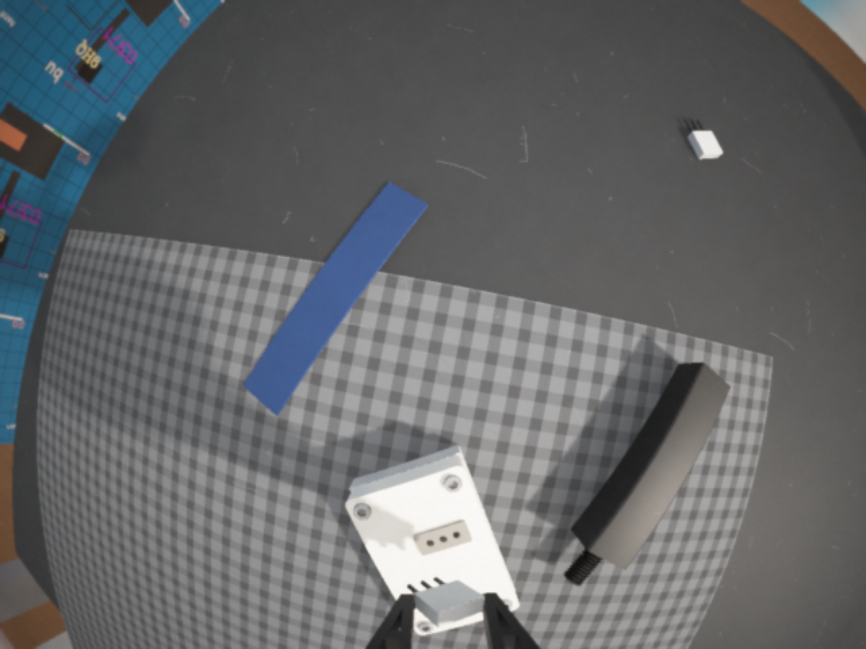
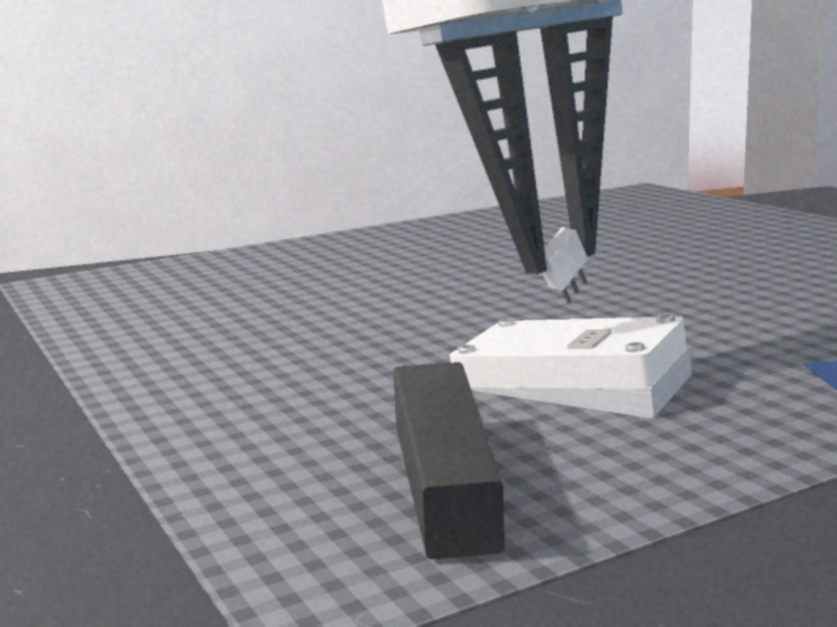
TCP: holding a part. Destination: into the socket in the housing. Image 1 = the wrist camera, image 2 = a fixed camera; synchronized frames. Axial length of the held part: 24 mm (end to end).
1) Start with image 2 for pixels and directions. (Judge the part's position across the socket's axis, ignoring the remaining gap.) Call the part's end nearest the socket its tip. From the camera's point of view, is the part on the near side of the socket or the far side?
The far side.
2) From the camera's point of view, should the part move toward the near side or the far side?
Toward the near side.
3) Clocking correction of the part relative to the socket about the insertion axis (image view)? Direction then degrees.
CCW 21 deg
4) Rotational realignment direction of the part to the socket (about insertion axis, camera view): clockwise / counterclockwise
counterclockwise
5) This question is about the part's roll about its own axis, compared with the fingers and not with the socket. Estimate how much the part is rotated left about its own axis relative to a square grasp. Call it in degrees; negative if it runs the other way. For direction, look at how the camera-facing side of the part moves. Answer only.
-3
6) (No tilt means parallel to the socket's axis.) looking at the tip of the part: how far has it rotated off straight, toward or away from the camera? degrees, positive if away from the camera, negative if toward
+30°
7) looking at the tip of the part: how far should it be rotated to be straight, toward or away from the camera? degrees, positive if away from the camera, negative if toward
-30°
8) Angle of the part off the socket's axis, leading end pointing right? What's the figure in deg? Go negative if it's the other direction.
12
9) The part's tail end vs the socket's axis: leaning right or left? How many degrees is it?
Left, 12°
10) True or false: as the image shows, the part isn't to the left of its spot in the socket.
False
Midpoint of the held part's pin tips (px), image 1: [422, 582]
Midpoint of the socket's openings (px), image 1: [442, 539]
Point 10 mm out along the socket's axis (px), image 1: [443, 554]
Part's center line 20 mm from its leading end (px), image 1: [454, 606]
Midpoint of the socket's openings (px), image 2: [589, 337]
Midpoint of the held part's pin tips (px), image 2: [577, 292]
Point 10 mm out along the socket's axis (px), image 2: [585, 309]
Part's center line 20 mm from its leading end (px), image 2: [559, 253]
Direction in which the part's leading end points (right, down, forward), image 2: [0.40, 0.67, 0.62]
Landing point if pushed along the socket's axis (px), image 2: [582, 329]
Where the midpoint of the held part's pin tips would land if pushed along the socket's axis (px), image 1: [423, 560]
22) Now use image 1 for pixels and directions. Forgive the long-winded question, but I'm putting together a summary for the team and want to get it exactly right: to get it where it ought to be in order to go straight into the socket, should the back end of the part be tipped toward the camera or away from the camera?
Away
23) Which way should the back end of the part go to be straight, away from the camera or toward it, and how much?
Away from the camera, 12 degrees.
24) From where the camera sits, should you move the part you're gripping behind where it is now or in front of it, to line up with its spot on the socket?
In front
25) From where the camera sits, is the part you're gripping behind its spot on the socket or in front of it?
Behind
